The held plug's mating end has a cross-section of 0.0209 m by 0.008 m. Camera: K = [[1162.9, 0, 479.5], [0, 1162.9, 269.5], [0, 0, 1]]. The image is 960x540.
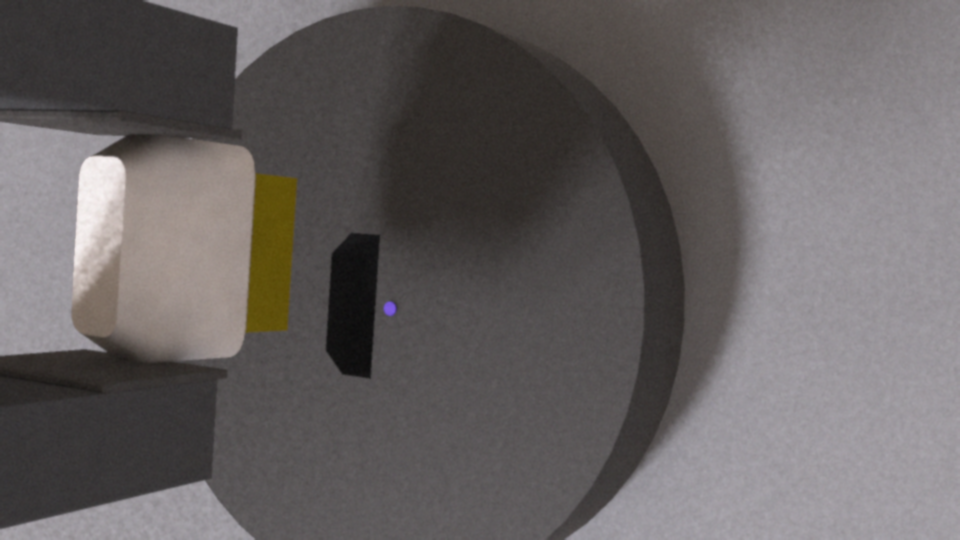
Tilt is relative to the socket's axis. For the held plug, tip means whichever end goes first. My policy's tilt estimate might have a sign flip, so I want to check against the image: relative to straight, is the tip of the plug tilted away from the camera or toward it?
The tip is tilted toward the camera.
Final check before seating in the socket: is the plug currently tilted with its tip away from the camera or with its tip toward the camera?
It is tilted with its tip 3° toward the camera.
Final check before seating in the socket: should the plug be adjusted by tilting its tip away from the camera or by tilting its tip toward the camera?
It should be adjusted by tilting its tip 3° away from the camera.
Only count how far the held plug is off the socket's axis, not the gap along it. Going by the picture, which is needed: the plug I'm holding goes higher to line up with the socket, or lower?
lower
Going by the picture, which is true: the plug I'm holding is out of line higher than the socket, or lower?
higher
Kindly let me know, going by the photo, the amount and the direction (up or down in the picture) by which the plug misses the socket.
Up, 7.5 mm
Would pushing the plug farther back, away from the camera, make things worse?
Yes
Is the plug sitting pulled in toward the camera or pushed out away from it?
Pushed out away from the camera, 1.1 mm.
